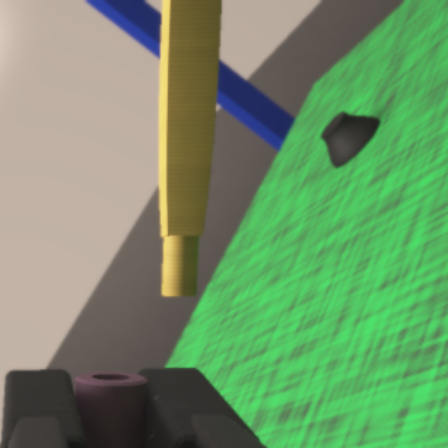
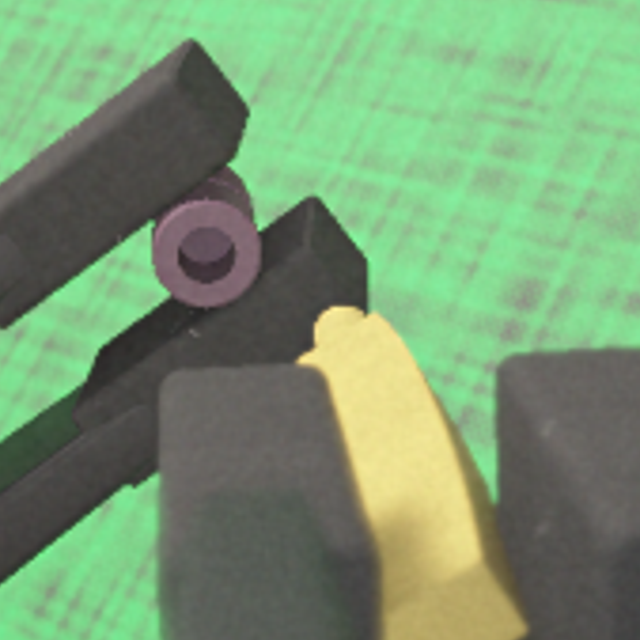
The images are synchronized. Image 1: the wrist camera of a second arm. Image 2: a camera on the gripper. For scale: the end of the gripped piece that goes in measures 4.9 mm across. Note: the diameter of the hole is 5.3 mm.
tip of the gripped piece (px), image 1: (179, 295)
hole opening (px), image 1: (111, 377)
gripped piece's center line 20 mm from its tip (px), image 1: (184, 153)
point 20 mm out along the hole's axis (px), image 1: (114, 230)
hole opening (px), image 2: (206, 255)
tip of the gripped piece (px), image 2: (342, 333)
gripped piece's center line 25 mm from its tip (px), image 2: (374, 424)
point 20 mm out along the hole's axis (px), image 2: (211, 310)
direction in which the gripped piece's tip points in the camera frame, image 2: [0.01, -0.25, 0.97]
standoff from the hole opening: 11.0 mm
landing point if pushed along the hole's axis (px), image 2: (332, 301)
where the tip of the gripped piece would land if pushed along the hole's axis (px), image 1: (176, 370)
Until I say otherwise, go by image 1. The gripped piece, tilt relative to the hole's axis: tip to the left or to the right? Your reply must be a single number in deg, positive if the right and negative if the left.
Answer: 0
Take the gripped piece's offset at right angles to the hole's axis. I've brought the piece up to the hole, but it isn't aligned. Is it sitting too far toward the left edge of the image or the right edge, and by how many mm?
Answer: The right edge, 9.1 mm
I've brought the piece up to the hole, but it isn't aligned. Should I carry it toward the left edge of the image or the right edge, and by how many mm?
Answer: The left edge, 9.1 mm
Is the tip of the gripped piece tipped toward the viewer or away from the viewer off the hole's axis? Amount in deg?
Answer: 0°
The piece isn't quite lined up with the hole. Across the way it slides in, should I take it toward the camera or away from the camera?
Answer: toward
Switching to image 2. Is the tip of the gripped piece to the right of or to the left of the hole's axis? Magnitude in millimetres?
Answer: 11.3 mm right
